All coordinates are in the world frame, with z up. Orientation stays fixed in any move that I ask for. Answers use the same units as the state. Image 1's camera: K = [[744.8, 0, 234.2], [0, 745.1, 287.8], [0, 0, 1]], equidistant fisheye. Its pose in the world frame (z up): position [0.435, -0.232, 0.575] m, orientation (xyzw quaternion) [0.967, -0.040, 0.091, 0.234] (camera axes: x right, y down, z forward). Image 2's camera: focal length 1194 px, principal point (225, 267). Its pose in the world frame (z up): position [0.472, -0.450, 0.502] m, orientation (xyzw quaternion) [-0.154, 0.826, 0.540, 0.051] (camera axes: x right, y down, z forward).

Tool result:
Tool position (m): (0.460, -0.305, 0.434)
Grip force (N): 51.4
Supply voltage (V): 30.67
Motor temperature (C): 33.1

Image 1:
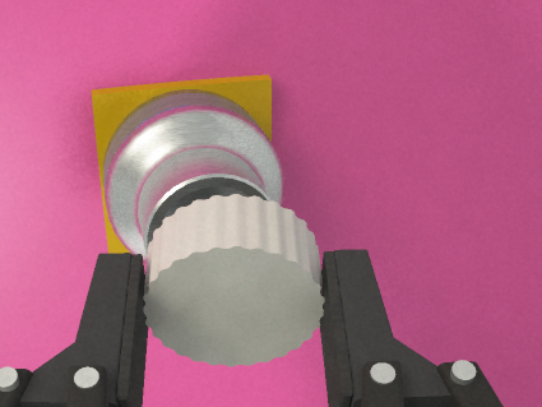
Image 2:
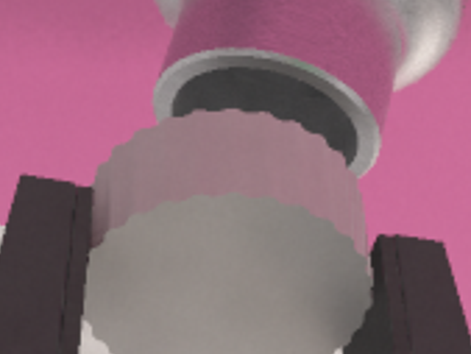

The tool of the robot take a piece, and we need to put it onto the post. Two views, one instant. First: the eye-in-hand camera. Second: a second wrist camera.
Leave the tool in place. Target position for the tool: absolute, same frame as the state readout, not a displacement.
(0.460, -0.305, 0.434)
